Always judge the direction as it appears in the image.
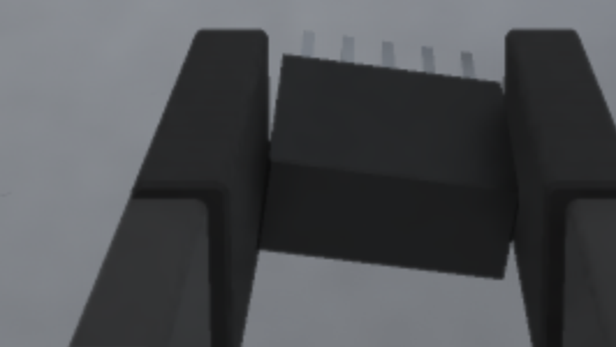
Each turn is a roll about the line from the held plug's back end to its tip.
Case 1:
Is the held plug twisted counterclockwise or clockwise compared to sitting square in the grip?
Clockwise
